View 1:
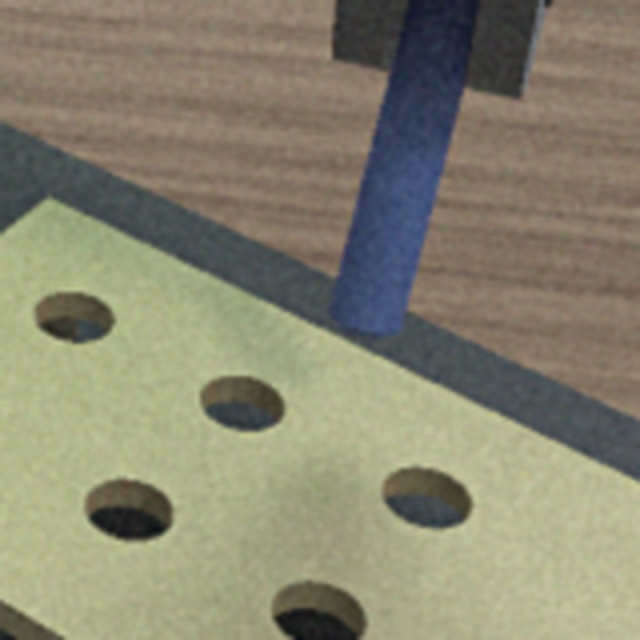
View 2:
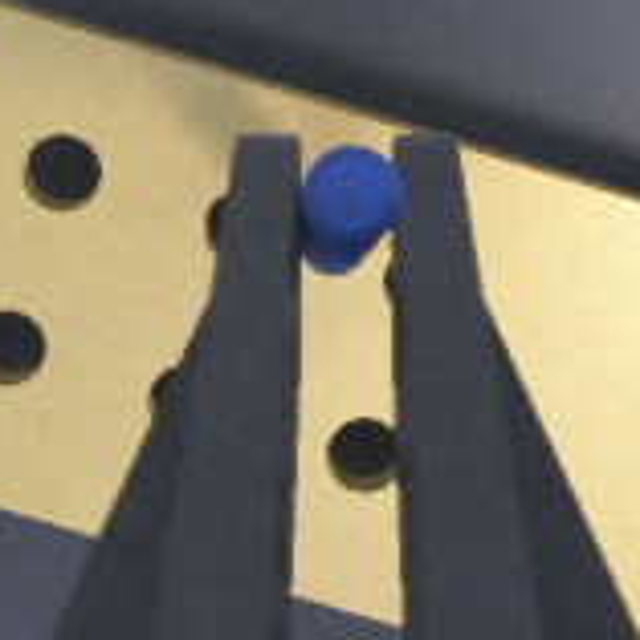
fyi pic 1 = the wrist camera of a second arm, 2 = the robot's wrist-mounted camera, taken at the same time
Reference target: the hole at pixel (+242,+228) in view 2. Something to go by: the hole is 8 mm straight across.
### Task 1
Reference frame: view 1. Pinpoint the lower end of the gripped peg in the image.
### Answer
[361, 330]
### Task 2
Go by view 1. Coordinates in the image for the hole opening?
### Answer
[242, 403]
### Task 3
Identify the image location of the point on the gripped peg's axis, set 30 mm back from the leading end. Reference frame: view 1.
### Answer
[445, 8]
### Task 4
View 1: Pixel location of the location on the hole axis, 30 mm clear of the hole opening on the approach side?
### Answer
[287, 139]
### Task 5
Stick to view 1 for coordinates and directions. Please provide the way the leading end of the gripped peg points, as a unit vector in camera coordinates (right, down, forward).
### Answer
[-0.18, 0.95, 0.23]
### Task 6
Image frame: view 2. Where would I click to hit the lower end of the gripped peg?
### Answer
[333, 240]
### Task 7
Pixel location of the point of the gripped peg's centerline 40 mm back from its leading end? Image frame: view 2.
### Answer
[348, 205]
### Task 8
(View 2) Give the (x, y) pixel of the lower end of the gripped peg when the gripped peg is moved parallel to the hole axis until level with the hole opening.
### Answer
[333, 205]
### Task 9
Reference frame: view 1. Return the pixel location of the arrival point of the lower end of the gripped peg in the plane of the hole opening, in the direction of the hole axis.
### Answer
[344, 414]
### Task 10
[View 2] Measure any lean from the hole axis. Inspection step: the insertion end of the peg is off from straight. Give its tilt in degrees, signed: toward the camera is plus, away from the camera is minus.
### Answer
-23°
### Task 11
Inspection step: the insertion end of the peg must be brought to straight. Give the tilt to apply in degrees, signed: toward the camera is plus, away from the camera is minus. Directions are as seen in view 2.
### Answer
23°
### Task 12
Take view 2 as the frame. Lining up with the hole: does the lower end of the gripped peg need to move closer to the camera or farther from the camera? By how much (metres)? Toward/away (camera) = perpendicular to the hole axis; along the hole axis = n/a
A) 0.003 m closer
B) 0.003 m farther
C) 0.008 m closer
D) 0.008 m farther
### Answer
B
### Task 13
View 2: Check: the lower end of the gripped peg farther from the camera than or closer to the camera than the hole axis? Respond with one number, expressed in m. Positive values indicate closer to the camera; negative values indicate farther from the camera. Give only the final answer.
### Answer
0.003
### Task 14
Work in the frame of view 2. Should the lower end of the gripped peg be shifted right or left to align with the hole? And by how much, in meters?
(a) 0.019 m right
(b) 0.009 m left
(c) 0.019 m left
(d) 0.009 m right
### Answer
b
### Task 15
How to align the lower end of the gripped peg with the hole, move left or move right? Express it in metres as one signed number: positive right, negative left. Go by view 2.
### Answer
-0.009
